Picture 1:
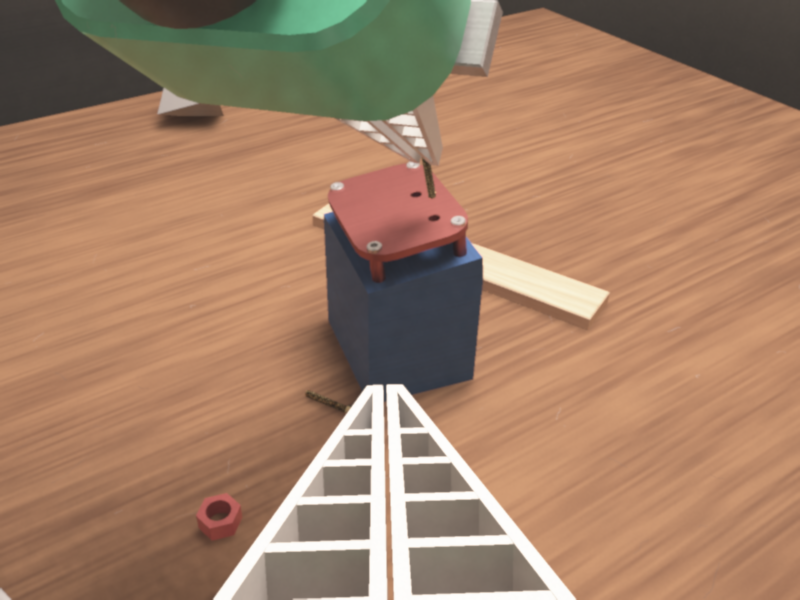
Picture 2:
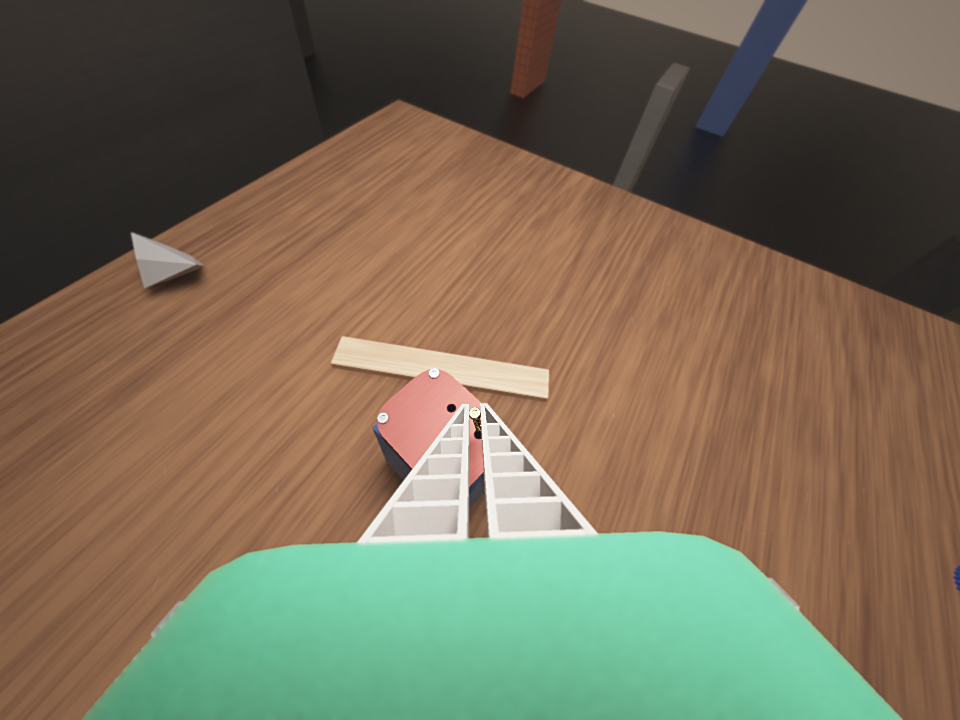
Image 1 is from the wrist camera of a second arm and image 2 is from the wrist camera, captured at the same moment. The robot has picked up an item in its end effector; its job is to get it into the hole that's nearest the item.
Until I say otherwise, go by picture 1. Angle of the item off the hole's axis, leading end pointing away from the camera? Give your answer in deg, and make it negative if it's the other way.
-1.9
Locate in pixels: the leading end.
[432, 196]
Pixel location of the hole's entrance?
[434, 217]
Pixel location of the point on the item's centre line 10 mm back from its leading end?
[428, 172]
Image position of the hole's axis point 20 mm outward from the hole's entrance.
[429, 170]
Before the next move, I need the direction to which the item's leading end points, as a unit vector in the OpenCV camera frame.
[0.17, 0.78, 0.60]
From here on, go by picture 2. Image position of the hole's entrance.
[478, 434]
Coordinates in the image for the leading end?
[478, 428]
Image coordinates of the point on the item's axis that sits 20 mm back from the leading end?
[474, 413]
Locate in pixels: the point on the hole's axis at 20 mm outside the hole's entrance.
[478, 420]
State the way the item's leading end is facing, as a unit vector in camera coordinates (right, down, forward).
[0.07, 0.45, 0.89]
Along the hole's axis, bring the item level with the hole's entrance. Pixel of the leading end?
[478, 434]
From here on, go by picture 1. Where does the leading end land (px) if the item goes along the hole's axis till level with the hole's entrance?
[434, 217]
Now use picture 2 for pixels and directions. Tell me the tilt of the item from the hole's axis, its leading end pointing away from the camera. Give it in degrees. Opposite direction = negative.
0.0
